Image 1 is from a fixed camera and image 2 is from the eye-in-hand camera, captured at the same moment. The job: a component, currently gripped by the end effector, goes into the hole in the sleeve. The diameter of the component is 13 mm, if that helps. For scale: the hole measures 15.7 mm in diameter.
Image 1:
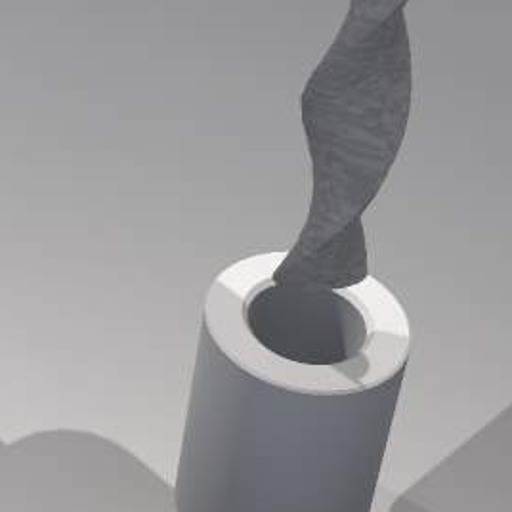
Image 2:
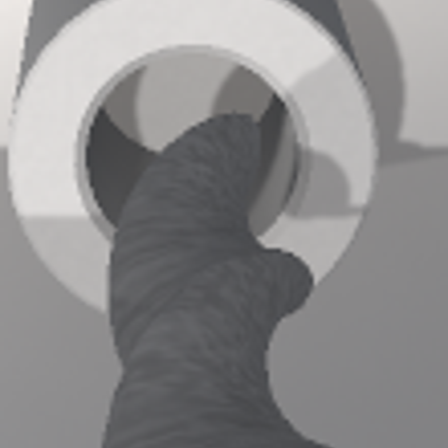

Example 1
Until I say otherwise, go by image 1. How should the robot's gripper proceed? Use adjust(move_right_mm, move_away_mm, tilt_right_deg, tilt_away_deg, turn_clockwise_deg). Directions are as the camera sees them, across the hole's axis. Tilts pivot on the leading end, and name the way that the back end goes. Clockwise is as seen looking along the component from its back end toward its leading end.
adjust(-0.4, 0.3, 0, 0, 0)
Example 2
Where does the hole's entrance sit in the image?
(307, 318)
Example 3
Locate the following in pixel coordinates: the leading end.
(319, 275)
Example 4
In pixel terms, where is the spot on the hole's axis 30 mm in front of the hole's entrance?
(343, 144)
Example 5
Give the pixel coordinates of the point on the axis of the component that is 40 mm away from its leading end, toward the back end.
(370, 28)
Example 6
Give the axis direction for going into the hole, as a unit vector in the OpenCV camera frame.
[0.00, 0.81, 0.59]
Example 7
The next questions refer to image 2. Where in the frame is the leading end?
(202, 192)
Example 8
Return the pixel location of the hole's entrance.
(192, 161)
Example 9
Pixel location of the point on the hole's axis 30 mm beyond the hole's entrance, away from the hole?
(202, 286)
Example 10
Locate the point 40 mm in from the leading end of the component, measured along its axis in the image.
(217, 386)
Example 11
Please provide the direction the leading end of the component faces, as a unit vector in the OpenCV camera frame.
[0.00, -0.36, 0.93]
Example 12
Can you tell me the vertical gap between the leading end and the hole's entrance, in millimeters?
8 mm
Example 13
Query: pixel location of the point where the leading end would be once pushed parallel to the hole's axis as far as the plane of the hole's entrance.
(200, 161)
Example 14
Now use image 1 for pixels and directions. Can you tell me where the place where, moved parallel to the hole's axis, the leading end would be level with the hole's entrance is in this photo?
(310, 320)
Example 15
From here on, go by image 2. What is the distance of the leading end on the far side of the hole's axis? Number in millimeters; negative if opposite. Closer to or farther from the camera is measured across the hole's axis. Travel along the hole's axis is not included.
0
